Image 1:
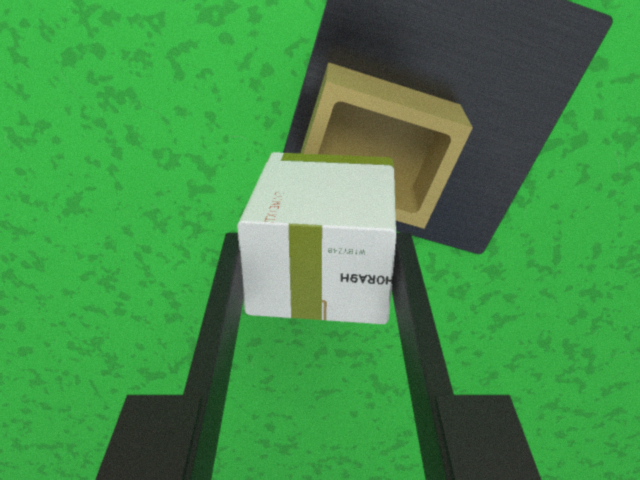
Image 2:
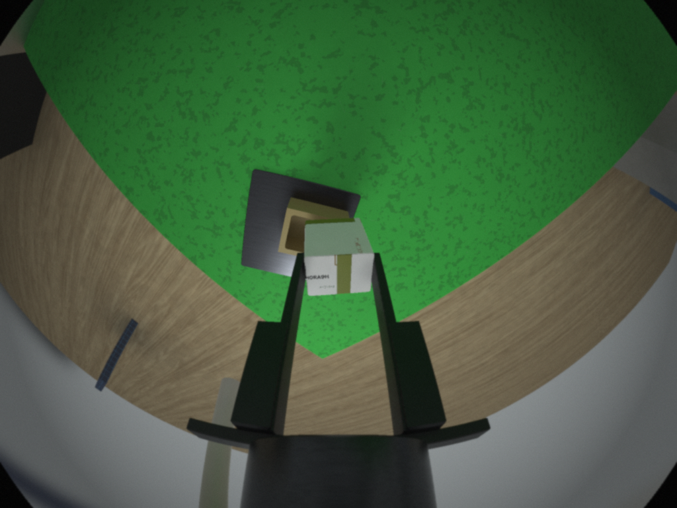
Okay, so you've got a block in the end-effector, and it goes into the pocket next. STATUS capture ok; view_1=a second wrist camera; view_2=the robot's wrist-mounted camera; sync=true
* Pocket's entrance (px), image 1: (378, 160)
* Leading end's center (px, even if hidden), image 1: (330, 196)
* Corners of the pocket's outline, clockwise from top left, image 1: (335, 99), (453, 136), (417, 214), (308, 182)
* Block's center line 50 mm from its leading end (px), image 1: (316, 268)
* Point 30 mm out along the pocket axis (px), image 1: (382, 194)
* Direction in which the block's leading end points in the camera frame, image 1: [0.10, -0.51, 0.85]
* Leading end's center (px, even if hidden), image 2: (333, 236)
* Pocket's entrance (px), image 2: (312, 237)
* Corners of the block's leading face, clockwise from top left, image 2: (305, 220), (359, 217), (358, 251), (308, 254)
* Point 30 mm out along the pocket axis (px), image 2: (311, 255)
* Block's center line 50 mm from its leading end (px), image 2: (339, 272)
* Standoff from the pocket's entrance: 15.0 mm
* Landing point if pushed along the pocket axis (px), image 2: (332, 228)
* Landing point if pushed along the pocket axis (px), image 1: (331, 179)
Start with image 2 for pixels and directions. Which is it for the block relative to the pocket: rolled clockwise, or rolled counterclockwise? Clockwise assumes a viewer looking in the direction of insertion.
Counterclockwise
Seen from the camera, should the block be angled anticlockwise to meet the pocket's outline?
No
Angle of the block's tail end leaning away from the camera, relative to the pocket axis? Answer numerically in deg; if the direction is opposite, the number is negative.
1
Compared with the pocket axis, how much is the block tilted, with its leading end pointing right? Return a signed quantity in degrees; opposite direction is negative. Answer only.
-3
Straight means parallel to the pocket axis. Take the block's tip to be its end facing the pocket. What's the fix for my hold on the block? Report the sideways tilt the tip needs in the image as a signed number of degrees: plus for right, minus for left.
3°
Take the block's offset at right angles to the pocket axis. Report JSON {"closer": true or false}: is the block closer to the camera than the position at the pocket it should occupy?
{"closer": true}
